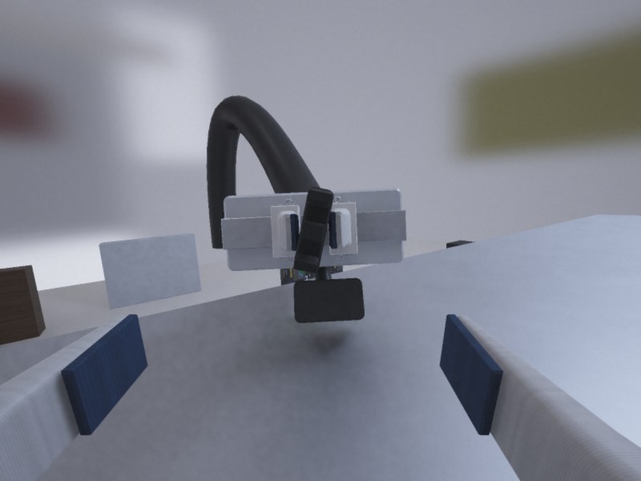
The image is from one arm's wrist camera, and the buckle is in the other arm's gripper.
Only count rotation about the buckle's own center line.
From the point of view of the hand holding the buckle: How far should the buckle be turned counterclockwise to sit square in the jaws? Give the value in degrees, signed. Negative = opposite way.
-14
